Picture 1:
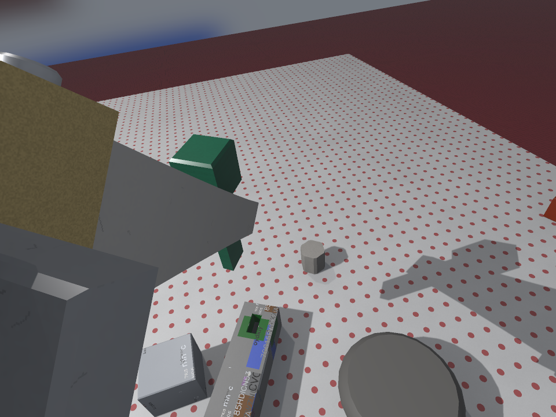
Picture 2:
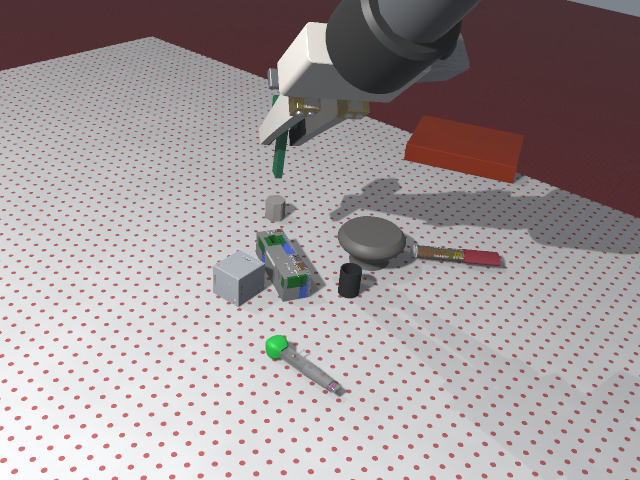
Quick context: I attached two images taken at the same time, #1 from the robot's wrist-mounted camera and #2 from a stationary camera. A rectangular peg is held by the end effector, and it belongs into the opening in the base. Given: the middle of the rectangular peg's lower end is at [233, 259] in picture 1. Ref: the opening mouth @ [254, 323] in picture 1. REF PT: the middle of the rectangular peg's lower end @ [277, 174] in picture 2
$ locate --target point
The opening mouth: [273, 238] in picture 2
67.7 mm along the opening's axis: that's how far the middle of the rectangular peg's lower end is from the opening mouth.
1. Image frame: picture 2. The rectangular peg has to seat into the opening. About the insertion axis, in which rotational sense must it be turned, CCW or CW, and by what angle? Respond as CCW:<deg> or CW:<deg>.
CCW:6

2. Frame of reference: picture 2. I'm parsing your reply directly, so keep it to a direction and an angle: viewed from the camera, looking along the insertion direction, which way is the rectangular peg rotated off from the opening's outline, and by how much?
clockwise 6°

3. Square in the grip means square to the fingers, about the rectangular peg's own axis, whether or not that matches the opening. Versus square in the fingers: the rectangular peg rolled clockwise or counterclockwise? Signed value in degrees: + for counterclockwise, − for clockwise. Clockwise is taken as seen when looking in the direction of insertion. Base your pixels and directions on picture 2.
-2

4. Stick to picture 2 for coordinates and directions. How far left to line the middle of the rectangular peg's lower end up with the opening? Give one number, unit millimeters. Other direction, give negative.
0.3

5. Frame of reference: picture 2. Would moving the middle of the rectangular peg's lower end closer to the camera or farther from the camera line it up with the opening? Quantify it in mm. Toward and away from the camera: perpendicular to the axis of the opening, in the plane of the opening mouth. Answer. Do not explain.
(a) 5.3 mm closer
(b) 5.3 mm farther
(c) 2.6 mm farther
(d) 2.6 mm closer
c

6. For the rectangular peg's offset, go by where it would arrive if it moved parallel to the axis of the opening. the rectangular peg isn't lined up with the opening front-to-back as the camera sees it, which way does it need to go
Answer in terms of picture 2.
back, away from the camera

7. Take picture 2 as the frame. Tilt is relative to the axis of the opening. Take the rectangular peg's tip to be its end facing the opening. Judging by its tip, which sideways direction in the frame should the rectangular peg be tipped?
Right

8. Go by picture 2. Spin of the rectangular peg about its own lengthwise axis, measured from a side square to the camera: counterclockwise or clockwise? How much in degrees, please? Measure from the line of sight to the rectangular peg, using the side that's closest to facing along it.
Can't tell exactly from this view: probably between 12 degrees counterclockwise and 43 degrees counterclockwise. I'd look again from closer, or from another side.

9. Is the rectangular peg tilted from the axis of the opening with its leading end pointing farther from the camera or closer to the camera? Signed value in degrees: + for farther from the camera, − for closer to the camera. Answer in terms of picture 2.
3

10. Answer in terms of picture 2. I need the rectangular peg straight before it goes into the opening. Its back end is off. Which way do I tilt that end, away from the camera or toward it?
Away from the camera.

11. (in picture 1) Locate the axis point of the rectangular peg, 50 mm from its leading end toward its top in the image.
[213, 189]

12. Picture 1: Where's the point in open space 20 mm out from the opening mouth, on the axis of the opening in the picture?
[249, 306]

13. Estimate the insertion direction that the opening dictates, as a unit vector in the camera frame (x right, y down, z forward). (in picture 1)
[0.10, 0.77, 0.63]

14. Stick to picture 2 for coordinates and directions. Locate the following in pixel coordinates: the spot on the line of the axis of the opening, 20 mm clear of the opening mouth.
[274, 220]

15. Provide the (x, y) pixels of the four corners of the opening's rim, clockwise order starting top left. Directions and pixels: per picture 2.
[268, 235], [274, 234], [279, 242], [272, 243]

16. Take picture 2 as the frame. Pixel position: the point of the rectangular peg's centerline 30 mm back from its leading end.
[280, 143]

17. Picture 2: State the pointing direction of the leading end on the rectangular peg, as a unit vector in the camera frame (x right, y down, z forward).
[-0.15, 0.80, 0.58]

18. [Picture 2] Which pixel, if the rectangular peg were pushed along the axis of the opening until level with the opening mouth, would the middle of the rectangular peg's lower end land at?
[273, 240]

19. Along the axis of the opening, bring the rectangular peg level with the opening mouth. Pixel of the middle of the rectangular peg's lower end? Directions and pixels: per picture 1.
[252, 326]

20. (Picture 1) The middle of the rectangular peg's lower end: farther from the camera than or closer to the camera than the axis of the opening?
Closer
